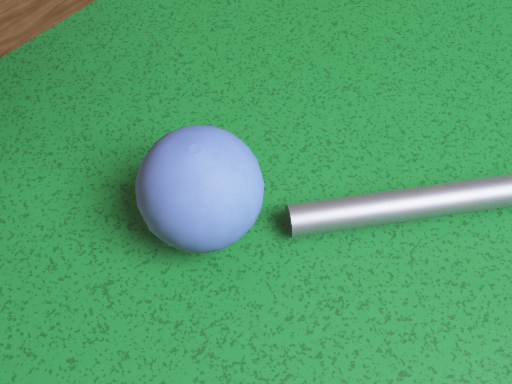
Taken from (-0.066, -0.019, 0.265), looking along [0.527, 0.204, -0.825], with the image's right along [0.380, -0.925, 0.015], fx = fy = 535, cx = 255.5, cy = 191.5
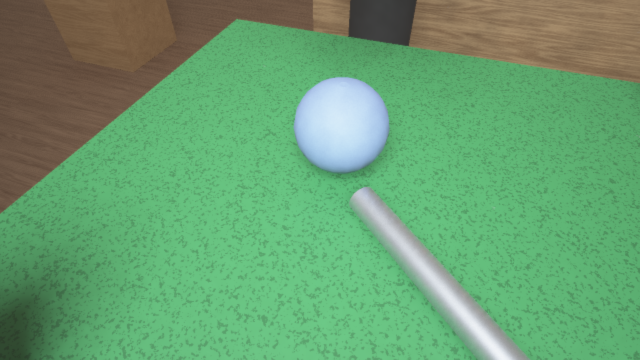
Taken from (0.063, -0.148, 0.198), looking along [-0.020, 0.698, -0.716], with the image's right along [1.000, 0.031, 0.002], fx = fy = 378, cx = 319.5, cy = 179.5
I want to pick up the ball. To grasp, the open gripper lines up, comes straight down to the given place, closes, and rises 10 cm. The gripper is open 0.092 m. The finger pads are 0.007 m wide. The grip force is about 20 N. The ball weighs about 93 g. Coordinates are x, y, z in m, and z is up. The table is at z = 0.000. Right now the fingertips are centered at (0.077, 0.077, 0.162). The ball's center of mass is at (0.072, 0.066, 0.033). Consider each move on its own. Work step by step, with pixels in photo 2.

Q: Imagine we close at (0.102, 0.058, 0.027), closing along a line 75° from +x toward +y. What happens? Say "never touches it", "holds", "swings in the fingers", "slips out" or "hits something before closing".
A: Open fingertips: (371, 187) and (394, 104)
Their height above the table: 0.027 m
Way in: clear.
The fingers overlap it by 0.025 m from their tips.
They meet a corner or a slope.
That's too steep for friction to hold.
Answer: slips out

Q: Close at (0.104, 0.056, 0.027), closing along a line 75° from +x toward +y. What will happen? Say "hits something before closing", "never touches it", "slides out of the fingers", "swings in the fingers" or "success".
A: Open fingertips: (373, 189) and (396, 106)
Their height above the table: 0.027 m
Way in: clear.
The fingers overlap it by 0.021 m from their tips.
They meet a corner or a slope.
That's too steep for friction to hold.
Answer: slides out of the fingers

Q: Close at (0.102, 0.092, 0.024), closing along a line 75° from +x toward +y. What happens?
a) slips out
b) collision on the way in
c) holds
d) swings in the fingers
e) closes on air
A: Open fingertips: (367, 153) and (389, 84)
Their height above the table: 0.024 m
Way in: a finger hits the ball at (367, 113).
Answer: b

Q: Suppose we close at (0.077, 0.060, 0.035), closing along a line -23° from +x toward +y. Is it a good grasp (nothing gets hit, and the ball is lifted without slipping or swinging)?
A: Open fingertips: (289, 112) and (412, 148)
Their height above the table: 0.035 m
Way in: clear.
The fingers overlap it by 0.032 m from their tips.
Width at the pads: 0.066 m
Once gripped, the pads press on it about 5° from head-on.
Weight: about 93 g
Center of mass: (341, 126), 0.004 m horizontally from the middle of where it's gripped
The pads can hold that.
Answer: Yes

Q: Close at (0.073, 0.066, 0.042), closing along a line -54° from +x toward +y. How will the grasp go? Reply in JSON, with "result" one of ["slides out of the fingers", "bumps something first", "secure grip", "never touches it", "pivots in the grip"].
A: Open fingertips: (306, 86) and (388, 152)
Their height above the table: 0.042 m
Way in: clear.
The fingers overlap it by 0.025 m from their tips.
Width at the pads: 0.063 m
Once gripped, the pads press on it about 10° from head-on.
Weight: about 93 g
Center of mass: (341, 126), 0.001 m horizontally from the middle of where it's gripped
The pads can hold that.
Answer: {"result": "secure grip"}
